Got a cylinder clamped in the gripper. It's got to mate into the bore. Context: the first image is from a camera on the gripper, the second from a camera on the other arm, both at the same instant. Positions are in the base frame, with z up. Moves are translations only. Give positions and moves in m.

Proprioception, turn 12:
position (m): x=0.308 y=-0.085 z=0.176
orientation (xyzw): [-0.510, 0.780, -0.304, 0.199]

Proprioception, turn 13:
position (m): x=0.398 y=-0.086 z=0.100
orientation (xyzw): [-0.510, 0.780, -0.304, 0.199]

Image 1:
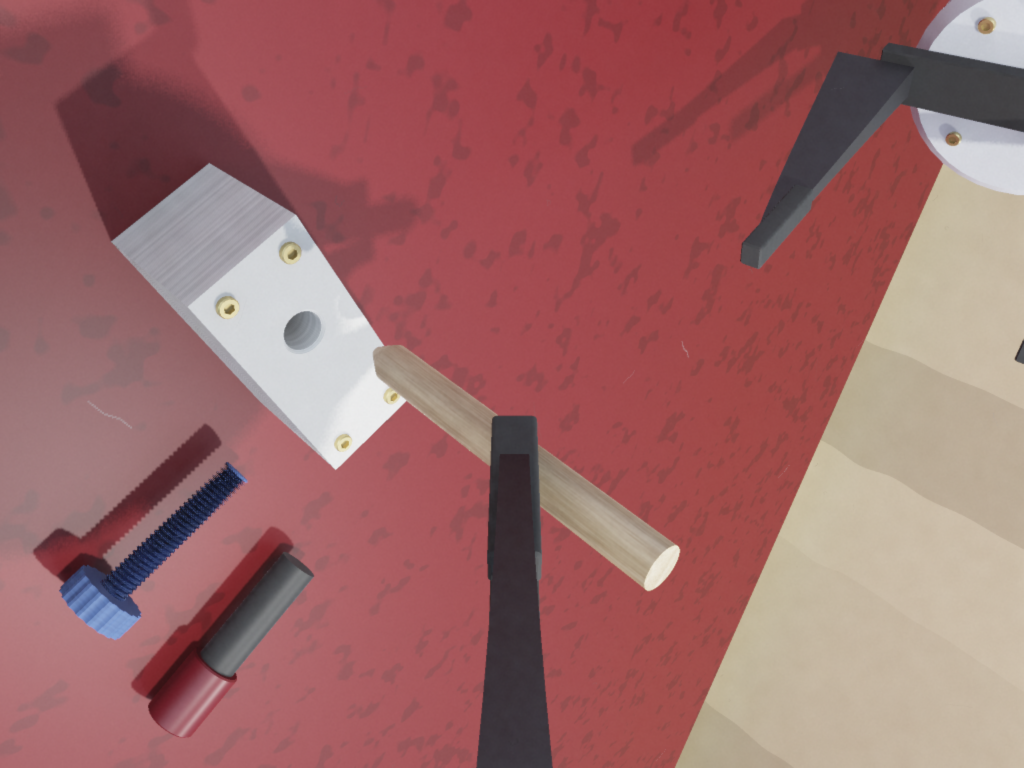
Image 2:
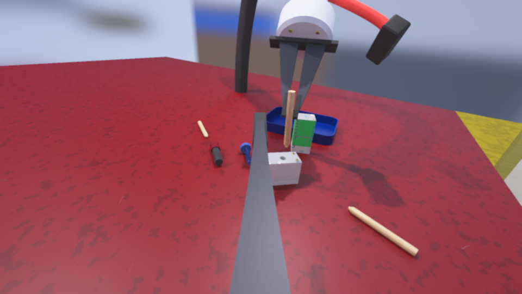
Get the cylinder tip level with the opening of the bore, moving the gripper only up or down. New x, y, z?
x=0.398 y=-0.086 z=0.079

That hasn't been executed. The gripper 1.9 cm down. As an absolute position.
x=0.398 y=-0.086 z=0.081

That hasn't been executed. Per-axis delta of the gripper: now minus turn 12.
x=0.090 y=-0.001 z=-0.076

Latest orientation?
[-0.510, 0.780, -0.304, 0.199]
